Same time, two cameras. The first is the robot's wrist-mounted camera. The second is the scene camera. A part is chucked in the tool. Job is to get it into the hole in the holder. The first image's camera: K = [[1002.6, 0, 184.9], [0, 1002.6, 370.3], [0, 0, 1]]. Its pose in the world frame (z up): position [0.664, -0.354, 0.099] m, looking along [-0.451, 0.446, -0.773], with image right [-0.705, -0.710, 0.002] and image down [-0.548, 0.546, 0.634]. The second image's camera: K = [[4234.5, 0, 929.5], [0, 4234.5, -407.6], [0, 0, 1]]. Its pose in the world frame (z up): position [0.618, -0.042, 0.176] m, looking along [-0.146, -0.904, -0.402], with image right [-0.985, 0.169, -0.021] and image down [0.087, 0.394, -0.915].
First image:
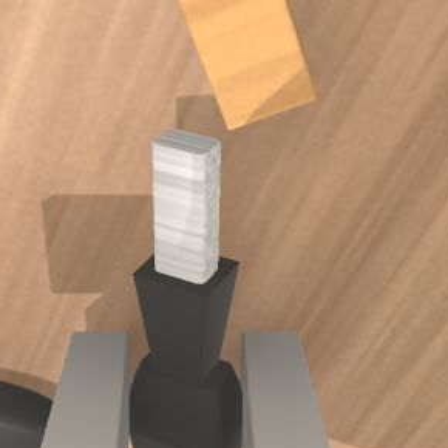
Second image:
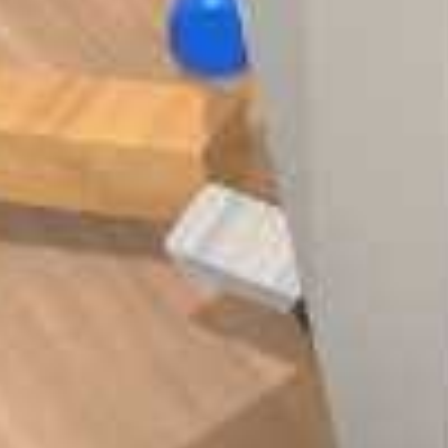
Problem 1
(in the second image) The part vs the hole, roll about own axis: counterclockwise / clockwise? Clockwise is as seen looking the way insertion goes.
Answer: counterclockwise

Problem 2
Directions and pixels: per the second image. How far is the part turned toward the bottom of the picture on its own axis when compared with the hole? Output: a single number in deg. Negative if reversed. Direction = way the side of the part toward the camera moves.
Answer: 29

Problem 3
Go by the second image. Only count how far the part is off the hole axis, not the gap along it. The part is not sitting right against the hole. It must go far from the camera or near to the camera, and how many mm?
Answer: Far from the camera, by 7.6 mm.

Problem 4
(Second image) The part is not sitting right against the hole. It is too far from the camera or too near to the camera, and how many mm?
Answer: Too near to the camera, by 7.6 mm.

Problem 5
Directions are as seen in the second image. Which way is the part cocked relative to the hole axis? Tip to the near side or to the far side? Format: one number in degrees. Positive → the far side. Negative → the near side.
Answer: 18

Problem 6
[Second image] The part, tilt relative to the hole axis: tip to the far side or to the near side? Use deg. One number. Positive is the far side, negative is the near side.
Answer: 18

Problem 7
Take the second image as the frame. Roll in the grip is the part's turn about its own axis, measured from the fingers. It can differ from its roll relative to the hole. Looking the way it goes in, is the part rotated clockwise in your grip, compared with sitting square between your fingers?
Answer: No

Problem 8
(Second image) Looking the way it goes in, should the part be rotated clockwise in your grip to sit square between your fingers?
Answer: Yes

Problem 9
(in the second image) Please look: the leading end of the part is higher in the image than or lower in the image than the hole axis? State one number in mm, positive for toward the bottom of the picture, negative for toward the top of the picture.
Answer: 5.4

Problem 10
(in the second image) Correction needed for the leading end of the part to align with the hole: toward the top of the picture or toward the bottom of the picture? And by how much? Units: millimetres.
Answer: 5.4 mm up

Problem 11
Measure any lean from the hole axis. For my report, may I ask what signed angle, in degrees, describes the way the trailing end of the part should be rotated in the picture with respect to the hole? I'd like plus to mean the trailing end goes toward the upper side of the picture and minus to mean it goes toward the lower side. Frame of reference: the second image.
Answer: +11°

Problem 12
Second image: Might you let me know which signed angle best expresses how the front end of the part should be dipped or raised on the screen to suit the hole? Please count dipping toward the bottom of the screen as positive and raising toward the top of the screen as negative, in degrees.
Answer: +11°
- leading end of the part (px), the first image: (186, 141)
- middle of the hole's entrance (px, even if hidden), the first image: (269, 99)
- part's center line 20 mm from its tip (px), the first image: (186, 302)
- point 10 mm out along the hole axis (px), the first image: (299, 183)
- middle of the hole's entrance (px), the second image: (228, 159)
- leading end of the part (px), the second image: (196, 227)
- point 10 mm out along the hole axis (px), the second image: (349, 173)
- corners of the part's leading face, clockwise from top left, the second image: (208, 177), (232, 208), (184, 276), (160, 245)
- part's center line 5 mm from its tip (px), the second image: (244, 246)
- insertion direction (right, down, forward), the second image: [-0.97, -0.08, 0.23]
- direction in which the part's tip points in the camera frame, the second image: [-0.82, -0.21, 0.54]
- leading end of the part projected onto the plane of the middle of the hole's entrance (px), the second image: (180, 225)
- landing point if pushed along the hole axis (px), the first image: (182, 130)
